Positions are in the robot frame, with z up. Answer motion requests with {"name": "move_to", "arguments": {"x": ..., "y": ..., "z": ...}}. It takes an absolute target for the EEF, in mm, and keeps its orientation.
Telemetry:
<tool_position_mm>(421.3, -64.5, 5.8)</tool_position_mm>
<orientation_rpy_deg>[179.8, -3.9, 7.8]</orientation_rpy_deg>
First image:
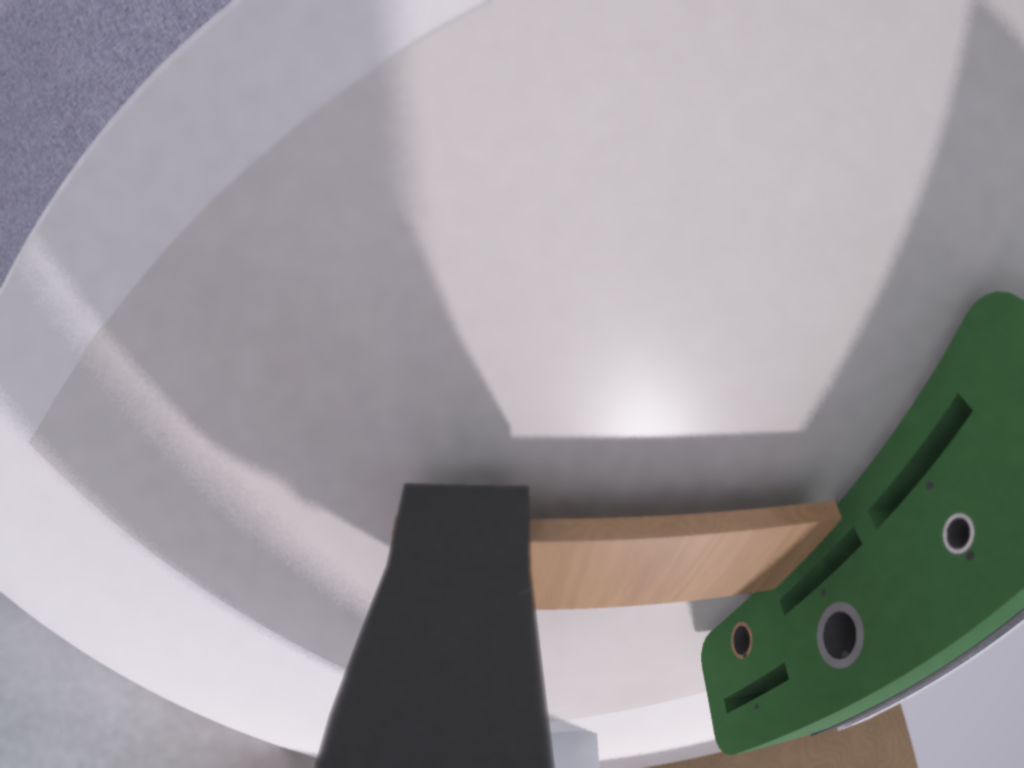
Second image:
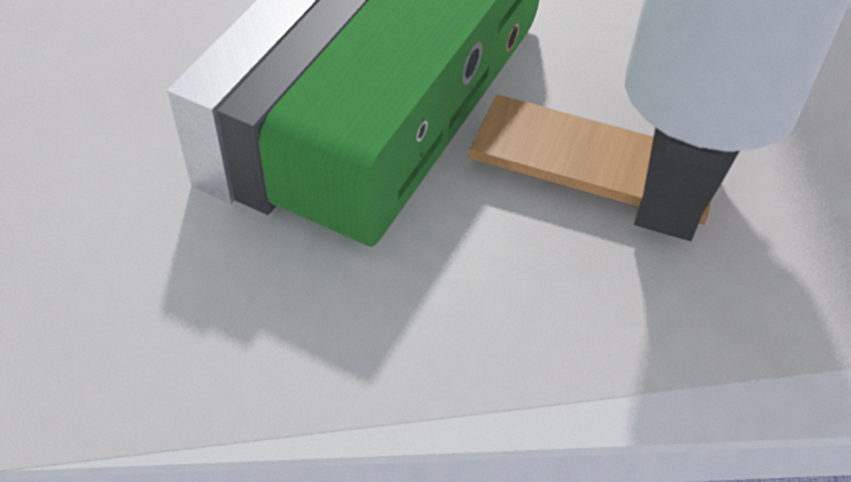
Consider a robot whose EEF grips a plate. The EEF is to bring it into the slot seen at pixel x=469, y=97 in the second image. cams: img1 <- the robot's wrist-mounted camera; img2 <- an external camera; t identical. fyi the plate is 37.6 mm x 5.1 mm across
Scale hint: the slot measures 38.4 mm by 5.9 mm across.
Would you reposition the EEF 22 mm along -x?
{"name": "move_to", "arguments": {"x": 399.3, "y": -64.5, "z": 5.8}}
